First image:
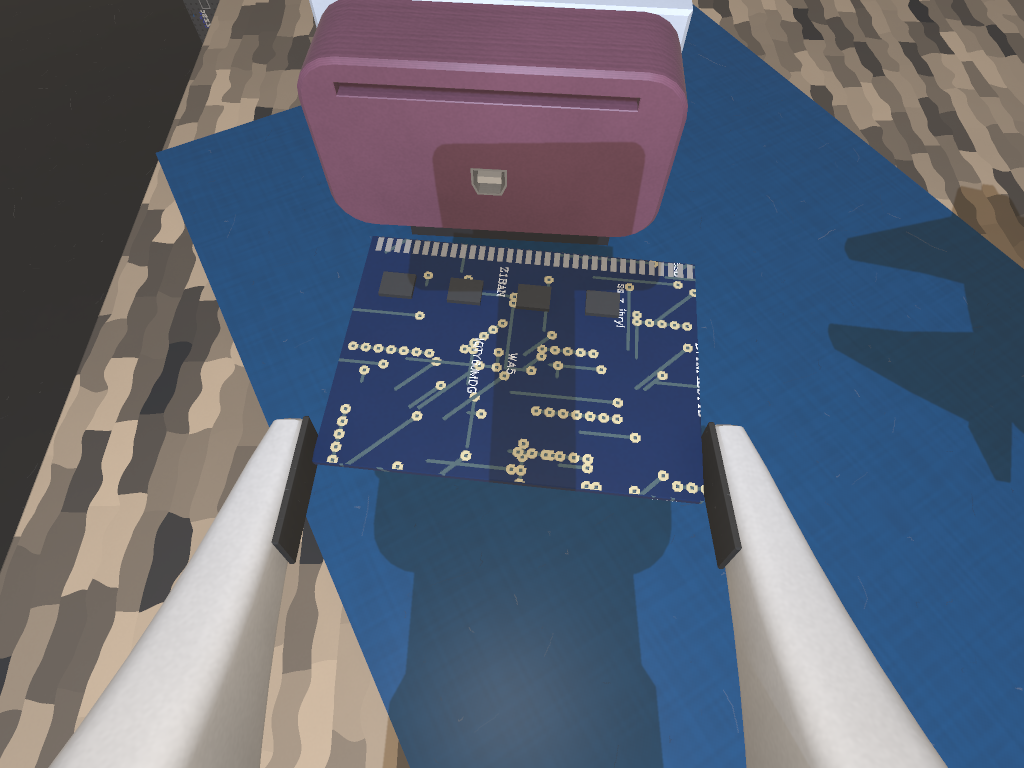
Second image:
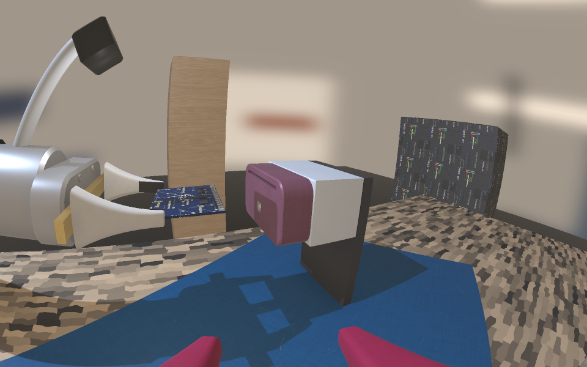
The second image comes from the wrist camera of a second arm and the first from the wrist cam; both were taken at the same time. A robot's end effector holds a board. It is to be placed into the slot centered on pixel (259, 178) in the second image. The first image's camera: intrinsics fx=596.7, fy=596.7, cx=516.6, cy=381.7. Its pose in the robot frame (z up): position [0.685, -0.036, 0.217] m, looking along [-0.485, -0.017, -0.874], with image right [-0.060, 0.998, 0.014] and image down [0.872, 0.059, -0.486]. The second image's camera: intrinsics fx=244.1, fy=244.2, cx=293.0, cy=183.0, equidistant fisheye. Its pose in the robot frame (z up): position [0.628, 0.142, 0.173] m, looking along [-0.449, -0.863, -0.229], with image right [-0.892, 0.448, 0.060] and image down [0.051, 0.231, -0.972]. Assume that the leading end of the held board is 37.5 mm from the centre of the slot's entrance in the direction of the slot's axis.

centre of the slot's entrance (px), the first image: (486, 97)
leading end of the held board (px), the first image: (532, 251)
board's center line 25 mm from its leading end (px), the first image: (520, 352)
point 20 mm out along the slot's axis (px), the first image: (478, 156)
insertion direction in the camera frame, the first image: [0.06, -0.87, 0.49]
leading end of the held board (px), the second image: (218, 196)
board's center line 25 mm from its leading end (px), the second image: (186, 199)
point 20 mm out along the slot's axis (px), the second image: (237, 179)
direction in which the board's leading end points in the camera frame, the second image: [0.91, -0.08, 0.40]
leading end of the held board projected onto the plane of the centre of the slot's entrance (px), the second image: (264, 193)
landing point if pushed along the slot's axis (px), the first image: (539, 134)

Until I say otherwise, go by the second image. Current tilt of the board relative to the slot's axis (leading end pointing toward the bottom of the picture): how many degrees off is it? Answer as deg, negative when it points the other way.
-1

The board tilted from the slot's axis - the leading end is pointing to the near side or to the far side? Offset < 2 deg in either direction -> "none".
near side

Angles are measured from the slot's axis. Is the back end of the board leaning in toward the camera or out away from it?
away

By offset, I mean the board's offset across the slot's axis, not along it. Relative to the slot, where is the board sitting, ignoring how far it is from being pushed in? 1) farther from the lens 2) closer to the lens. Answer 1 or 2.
2

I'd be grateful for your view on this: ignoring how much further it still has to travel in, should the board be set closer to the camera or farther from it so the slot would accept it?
farther

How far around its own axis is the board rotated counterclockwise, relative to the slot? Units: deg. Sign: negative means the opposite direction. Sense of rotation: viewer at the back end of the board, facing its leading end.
0

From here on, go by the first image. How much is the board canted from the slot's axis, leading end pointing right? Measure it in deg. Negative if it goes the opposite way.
2

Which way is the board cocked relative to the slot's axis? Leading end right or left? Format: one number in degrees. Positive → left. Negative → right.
-2
